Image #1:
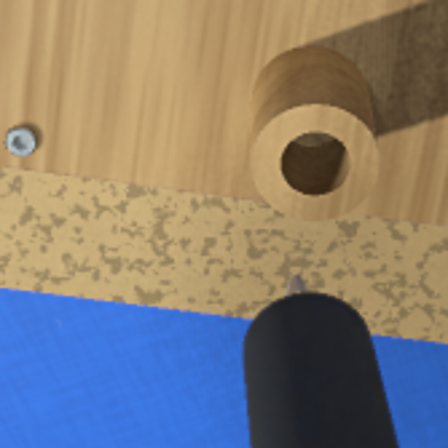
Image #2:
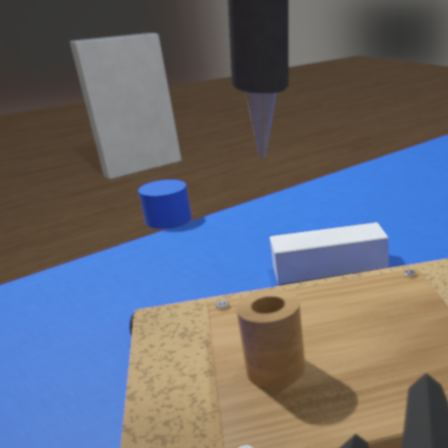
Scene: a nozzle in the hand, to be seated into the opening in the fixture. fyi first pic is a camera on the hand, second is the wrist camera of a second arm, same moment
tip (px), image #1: [295, 280]
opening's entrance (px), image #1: [315, 164]
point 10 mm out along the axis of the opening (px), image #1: [317, 194]
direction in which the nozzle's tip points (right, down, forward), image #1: [-0.10, -0.41, 0.90]
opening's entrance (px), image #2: [268, 304]
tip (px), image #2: [262, 156]
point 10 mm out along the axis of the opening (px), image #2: [264, 274]
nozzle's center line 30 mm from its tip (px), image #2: [259, 35]
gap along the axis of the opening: 42.8 mm
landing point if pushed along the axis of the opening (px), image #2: [278, 295]
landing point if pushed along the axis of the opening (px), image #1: [289, 136]
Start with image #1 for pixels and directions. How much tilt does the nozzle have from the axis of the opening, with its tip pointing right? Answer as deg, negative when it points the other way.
-3
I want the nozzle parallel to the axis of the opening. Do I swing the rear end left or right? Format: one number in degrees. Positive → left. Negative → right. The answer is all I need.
3
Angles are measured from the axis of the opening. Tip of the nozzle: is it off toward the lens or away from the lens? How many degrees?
Away from the lens, 4°
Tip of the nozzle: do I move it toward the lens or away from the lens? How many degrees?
Toward the lens, 4°
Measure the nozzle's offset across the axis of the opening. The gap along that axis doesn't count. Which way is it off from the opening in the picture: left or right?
Left
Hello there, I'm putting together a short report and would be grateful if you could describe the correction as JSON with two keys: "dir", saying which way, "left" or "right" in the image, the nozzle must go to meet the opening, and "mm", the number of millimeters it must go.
{"dir": "right", "mm": 3.4}
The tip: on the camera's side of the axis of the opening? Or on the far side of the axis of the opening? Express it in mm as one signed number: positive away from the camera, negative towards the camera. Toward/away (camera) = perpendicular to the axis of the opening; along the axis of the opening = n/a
-4.5
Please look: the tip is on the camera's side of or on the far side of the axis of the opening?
camera's side
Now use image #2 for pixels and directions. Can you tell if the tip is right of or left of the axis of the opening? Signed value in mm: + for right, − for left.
3.2
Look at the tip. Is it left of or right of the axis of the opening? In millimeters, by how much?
right, 3.2 mm
